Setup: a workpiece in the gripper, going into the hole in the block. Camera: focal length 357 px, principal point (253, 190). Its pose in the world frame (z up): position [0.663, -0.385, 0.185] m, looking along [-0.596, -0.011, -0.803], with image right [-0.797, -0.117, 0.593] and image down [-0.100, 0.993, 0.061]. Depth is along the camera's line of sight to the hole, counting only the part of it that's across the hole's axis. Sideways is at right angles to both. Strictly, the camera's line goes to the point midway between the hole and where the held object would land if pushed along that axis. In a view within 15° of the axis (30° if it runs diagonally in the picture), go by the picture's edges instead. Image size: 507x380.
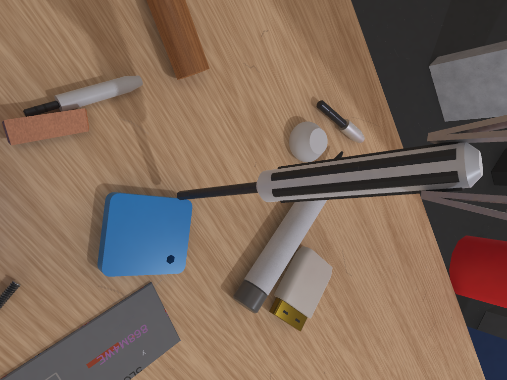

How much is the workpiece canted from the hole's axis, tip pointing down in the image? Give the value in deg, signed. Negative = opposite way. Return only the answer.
+13
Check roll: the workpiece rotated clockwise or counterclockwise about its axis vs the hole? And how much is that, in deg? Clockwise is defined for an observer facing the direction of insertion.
Hard to tell from this view: somewhere between 23 degrees clockwise and 6 degrees counterclockwise. I'd look again from closer, or from another side.
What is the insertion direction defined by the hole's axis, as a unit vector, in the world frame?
[0.00, 0.00, -1.00]
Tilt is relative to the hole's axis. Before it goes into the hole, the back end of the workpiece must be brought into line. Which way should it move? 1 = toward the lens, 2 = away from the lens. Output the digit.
1
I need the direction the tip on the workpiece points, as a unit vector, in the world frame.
[0.24, 0.16, -0.96]
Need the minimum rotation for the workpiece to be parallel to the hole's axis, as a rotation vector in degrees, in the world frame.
[-9, 14, 0]
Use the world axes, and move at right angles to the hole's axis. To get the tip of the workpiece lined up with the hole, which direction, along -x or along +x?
-x
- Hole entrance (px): (170, 259)
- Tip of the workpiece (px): (179, 195)
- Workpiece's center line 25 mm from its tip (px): (213, 191)
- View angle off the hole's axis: 27 degrees
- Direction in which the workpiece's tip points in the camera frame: [-0.78, 0.08, 0.63]
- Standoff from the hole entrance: 4.7 mm
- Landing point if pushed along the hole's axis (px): (175, 194)
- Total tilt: 17 degrees
